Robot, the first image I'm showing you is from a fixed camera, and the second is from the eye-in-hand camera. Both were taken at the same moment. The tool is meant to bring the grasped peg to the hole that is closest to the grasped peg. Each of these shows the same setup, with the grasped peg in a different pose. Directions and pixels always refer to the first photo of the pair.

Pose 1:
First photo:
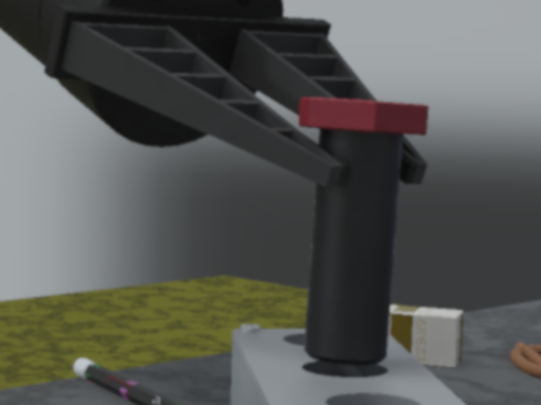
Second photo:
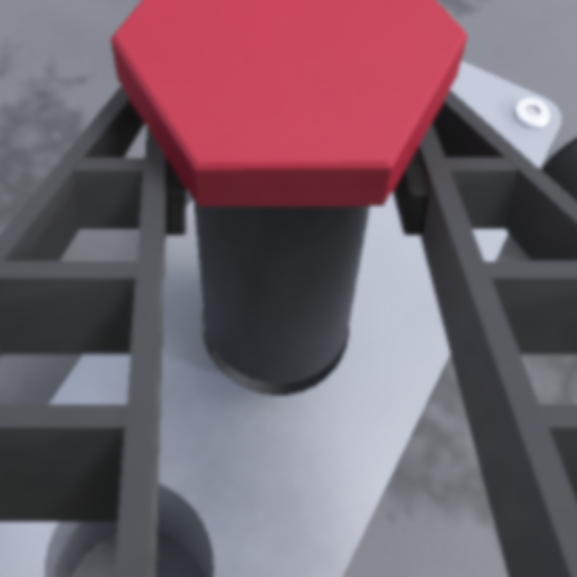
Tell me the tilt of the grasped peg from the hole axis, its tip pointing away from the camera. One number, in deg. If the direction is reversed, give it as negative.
-1.7
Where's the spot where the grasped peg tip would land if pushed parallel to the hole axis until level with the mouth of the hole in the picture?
(344, 368)

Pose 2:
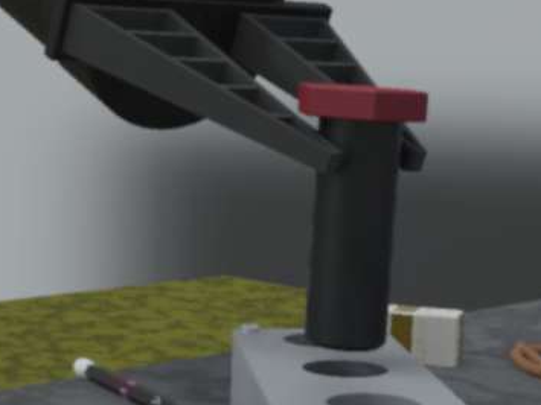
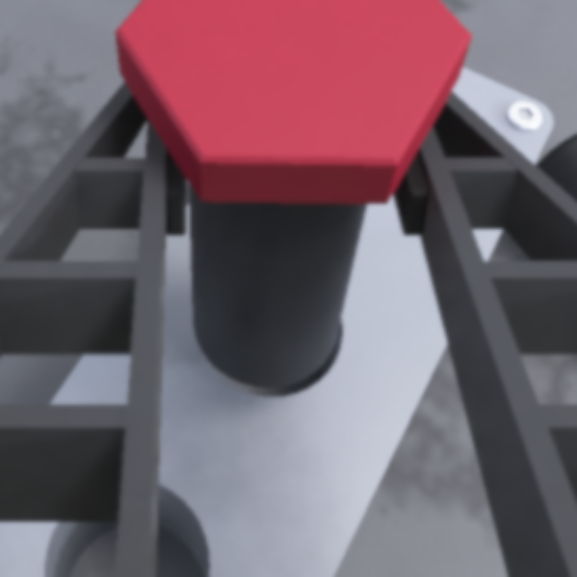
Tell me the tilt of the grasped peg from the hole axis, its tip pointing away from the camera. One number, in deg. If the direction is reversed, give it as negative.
1.2
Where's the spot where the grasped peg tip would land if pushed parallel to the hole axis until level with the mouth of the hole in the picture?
(343, 366)
